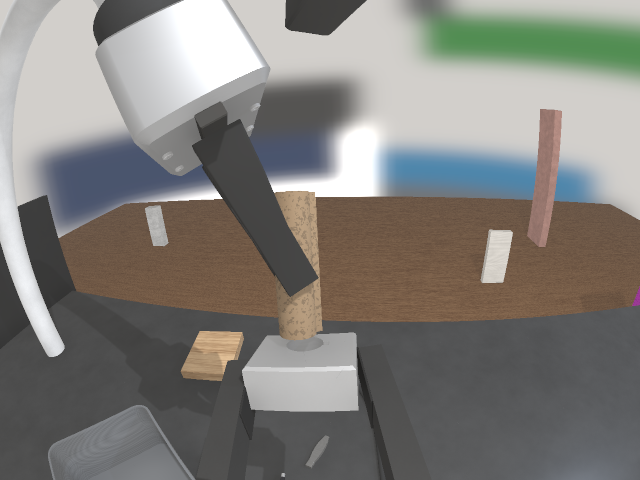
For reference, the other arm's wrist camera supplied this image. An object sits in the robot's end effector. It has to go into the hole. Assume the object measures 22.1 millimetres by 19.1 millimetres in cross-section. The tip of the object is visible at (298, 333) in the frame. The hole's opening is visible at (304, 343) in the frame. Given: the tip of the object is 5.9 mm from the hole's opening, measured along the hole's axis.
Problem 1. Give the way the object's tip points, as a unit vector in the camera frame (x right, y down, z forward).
[0.05, 1.00, 0.05]

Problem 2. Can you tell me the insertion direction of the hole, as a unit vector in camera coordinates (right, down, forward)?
[0.09, 0.99, 0.06]

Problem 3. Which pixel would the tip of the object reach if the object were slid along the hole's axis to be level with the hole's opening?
(299, 343)

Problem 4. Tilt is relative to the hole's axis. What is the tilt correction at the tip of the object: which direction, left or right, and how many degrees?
Right, 2°

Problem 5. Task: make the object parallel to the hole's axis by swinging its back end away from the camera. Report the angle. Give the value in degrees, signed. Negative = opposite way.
0

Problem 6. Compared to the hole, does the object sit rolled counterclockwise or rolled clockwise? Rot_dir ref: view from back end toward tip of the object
Counterclockwise

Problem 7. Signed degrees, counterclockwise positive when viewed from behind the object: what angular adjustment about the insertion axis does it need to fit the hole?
-28

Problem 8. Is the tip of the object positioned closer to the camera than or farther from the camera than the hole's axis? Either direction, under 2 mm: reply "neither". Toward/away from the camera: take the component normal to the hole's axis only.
neither

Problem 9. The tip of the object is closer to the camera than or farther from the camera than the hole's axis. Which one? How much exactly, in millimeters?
Farther, 0.7 mm
